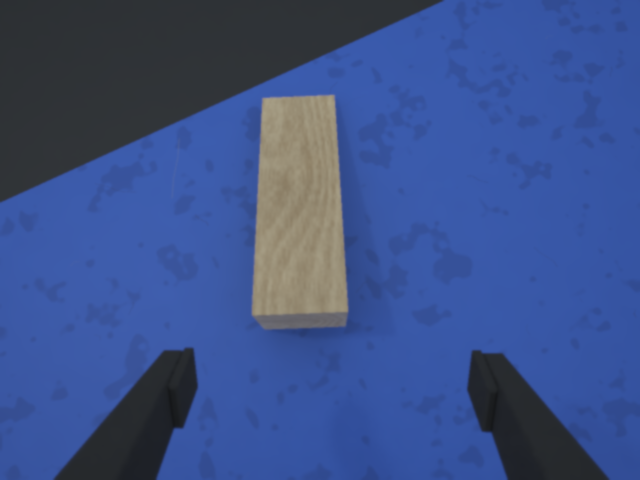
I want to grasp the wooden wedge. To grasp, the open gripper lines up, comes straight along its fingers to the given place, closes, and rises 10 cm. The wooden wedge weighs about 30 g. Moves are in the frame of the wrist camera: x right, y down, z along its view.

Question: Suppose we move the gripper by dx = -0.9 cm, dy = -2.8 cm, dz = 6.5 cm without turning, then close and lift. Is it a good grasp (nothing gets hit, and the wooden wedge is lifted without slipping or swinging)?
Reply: Yes

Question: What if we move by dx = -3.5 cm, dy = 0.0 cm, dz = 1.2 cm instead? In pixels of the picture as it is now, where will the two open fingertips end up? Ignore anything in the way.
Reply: (69, 355) and (315, 357)

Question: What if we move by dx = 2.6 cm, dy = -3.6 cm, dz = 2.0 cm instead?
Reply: (312, 215) and (547, 215)

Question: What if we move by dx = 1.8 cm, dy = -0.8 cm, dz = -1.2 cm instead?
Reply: (268, 342) and (570, 345)

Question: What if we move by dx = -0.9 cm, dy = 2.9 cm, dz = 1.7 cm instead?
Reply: (175, 462) and (414, 465)
